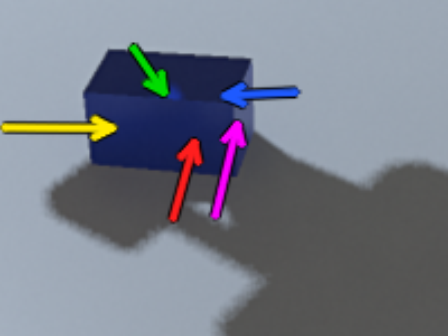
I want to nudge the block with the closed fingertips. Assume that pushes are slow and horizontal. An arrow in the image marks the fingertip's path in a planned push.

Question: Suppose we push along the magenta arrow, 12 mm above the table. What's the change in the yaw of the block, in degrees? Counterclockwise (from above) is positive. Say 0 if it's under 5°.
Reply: 39
